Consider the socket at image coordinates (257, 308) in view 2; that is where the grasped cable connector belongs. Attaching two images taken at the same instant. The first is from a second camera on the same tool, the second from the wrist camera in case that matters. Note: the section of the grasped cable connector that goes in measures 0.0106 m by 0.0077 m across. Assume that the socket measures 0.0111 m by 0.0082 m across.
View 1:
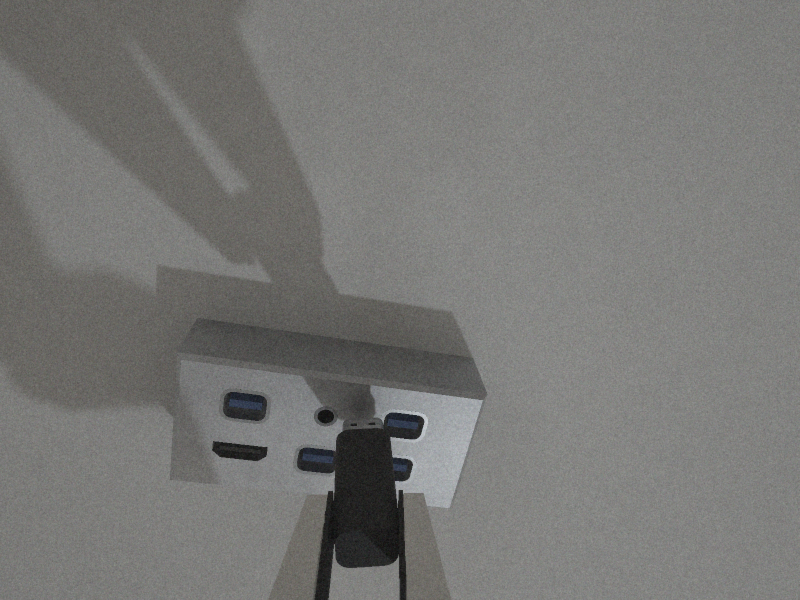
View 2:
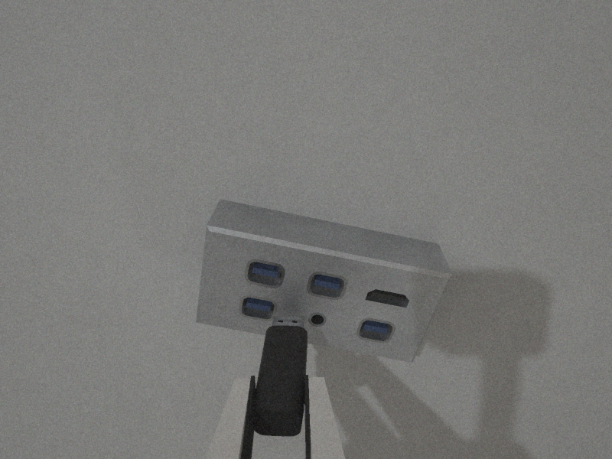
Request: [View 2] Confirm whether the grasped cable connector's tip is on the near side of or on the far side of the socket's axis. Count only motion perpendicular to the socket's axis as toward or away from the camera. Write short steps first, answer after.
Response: View 2: tip at (288, 324), socket at (257, 308)
View 1: tip at (363, 429), socket at (403, 426)
Let g be the gap along the axis, d the offset away from view 2's camera, and s the offset to the right in view 2
s ≈ 11.4 mm
In view 2 it looks 3.2 mm out along the axis: 0.64 g + 0.77 d - 0.04 s = 3.2
In view 1 it looks -0.6 mm out along the axis: 0.6 g - 0.77 d - 0.22 s = -0.6
Solving: g = 4.5 mm, d = 1.0 mm
Final answer: Far side
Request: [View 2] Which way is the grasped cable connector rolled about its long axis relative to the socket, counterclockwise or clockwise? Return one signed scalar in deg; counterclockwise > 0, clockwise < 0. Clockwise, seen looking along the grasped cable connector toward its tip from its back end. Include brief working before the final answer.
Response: Across its tip, its midline runs from (273, 323) to (303, 324)
Matched to the socket, that would run from (273, 321) to (303, 327)
So it's rolled about 12° counterclockwise
Final answer: 12
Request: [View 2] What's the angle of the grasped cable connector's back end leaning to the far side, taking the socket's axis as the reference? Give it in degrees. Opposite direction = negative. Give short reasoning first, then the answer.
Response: Tip at (288, 324)
30 mm back along its center line: (280, 395)
If it were straight, that would be at (280, 395)
The difference has a component of 0.0 px to the near side
At about 2.46 px/mm, that's 0.0 / 2.46 = 0.0 mm
Its back end leans asin(0.0 / 30) = 0° that way
Final answer: 0
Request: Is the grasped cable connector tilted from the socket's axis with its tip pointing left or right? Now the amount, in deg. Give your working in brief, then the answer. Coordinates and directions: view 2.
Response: Tip at (288, 324)
30 mm back along its center line: (280, 395)
If it were straight, that would be at (280, 395)
The difference has a component of 0.2 px left
At about 3.53 px/mm, that's 0.2 / 3.53 = 0.1 mm
Its back end leans asin(0.1 / 30) = 0° that way
Final answer: 0 degrees
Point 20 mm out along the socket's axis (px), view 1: (410, 475)
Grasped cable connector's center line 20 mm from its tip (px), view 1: (364, 482)
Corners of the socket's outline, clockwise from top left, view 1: (386, 411), (426, 416), (419, 440), (380, 435)
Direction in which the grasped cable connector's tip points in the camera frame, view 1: [-0.08, -0.40, 0.91]
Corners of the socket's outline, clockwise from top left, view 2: (243, 296), (275, 302), (271, 320), (240, 314)
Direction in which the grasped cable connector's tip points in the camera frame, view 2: [0.04, -0.48, 0.88]
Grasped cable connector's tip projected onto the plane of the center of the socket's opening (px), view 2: (289, 315)
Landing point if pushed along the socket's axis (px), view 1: (362, 419)
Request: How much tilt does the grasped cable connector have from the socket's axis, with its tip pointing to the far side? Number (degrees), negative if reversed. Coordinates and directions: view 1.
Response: 0
